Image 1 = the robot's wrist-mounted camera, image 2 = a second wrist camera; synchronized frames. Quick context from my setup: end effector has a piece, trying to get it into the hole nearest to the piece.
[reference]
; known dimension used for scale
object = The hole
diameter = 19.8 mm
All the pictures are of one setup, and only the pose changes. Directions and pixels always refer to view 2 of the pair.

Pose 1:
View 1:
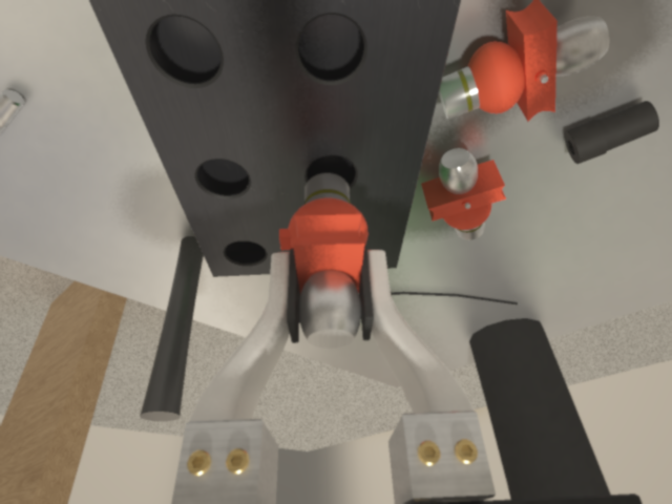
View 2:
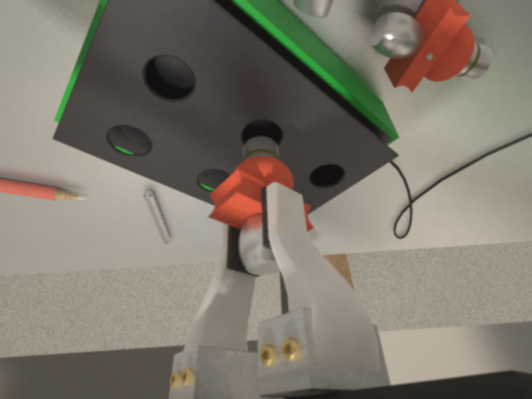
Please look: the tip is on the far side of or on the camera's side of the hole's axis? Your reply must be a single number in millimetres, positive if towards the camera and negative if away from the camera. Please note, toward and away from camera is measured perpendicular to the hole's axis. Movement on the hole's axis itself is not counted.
-2.1
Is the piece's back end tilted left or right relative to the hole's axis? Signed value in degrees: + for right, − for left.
-1
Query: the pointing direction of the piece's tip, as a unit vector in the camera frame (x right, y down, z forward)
[-0.04, -0.81, 0.59]

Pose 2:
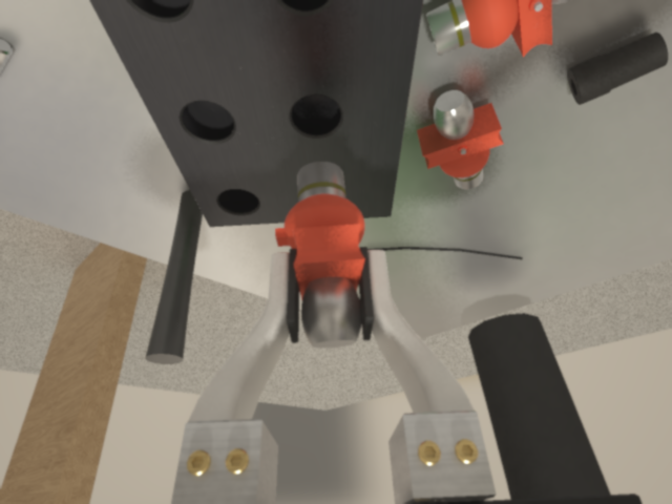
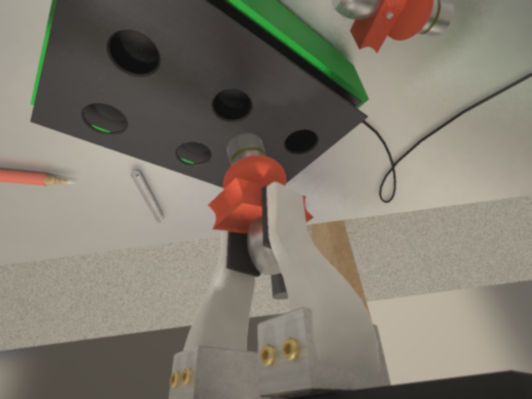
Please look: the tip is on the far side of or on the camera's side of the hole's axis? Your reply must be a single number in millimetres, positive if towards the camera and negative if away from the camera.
-2.8
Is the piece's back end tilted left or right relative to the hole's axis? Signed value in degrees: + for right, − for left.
8
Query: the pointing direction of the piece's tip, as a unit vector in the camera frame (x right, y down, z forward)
[-0.25, -0.84, 0.48]

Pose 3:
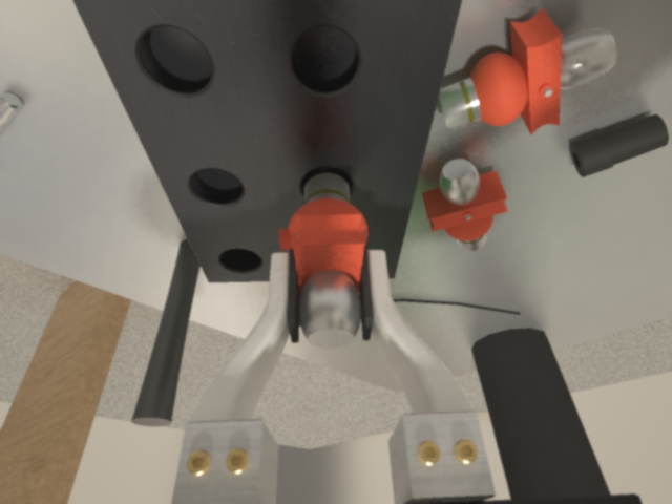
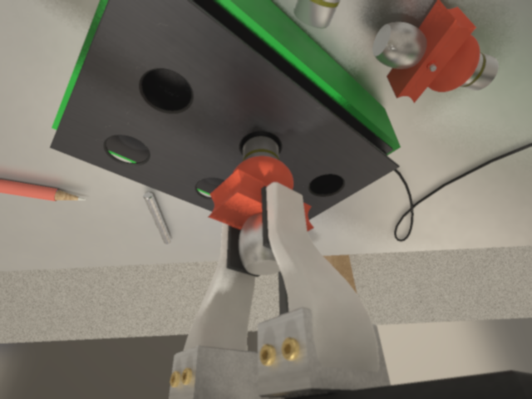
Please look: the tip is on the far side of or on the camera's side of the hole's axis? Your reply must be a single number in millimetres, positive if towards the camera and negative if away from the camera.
0.0
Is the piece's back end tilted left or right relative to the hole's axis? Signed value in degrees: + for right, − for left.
0
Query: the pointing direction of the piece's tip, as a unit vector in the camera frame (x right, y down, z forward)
[-0.04, -0.81, 0.59]
